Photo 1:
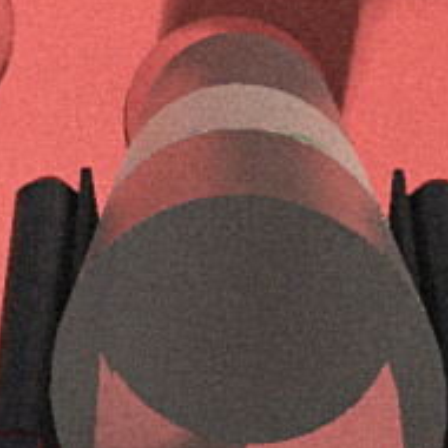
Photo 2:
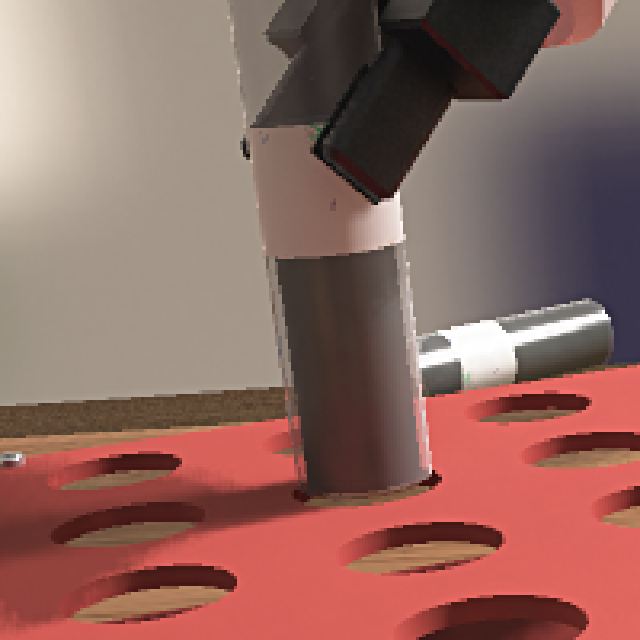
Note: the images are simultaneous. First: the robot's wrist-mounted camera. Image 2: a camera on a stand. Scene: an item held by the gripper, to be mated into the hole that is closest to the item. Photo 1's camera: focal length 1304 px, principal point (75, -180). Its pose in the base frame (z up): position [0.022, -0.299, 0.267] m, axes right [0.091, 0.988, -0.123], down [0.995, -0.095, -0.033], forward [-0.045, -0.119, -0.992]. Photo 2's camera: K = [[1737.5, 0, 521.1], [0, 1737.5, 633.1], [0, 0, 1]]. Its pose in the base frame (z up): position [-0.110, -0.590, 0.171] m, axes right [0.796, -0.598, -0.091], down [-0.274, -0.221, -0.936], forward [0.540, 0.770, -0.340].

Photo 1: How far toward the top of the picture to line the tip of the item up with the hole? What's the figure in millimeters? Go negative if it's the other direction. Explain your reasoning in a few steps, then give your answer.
Leading end at (239, 127), hole at (229, 123)
Gap along the axis ≈ 0.2 mm
Pushed straight in, it lands at (239, 126)
Its miss has a component of 3.2 px toward the bottom of the picture
Scale that way ≈ 7.35 px/mm
Offset = 3.2 / 7.35 = 0.4 mm
=> 0.4
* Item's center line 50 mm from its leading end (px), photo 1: (241, 225)
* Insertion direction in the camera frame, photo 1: [0.12, 0.03, 0.99]
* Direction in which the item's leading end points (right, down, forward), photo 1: [0.12, 0.04, 0.99]
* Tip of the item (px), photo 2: (365, 483)
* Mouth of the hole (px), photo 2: (367, 485)
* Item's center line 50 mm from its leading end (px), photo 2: (331, 224)
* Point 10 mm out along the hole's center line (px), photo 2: (360, 436)
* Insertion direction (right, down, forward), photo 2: [0.09, 0.94, 0.34]
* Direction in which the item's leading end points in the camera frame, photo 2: [0.10, 0.94, 0.34]
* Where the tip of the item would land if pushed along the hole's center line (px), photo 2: (366, 484)
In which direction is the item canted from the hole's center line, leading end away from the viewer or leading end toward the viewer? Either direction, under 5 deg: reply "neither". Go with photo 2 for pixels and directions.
neither
